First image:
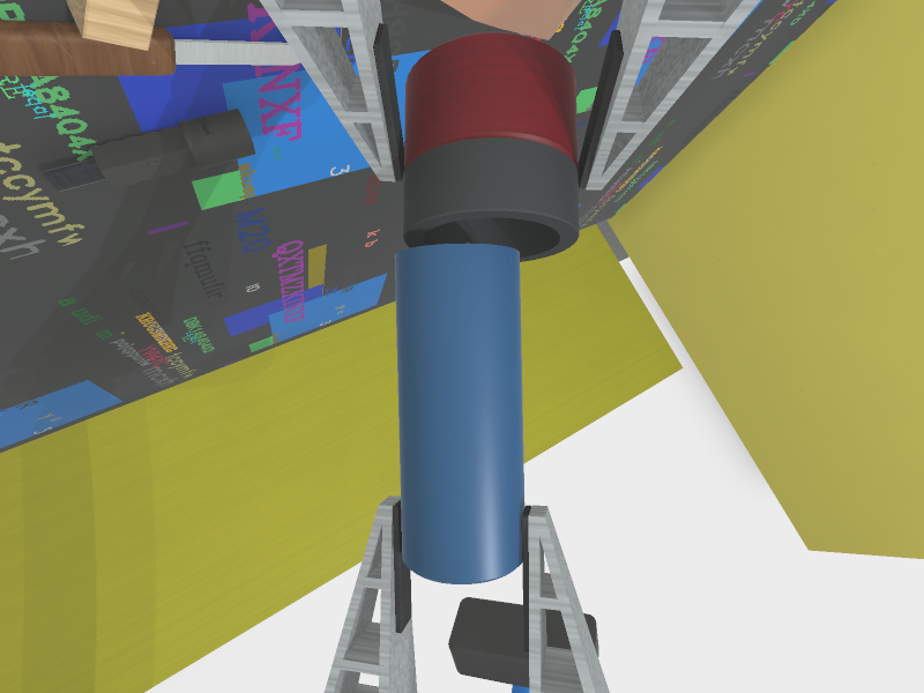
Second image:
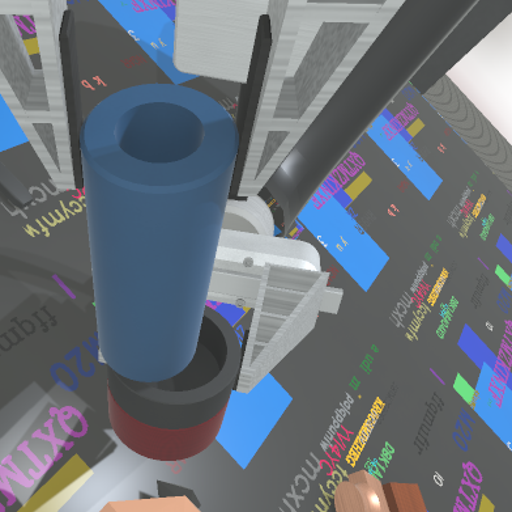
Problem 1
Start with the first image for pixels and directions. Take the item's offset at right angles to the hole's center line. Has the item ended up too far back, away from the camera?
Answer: Yes
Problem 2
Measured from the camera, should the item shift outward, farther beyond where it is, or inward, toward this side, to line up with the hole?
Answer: Inward
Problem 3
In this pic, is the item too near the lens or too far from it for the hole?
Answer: Too far
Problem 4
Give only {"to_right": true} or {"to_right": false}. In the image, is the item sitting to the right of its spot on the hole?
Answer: {"to_right": false}
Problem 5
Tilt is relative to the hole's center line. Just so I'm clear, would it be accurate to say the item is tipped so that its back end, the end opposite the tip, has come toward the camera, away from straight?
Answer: No
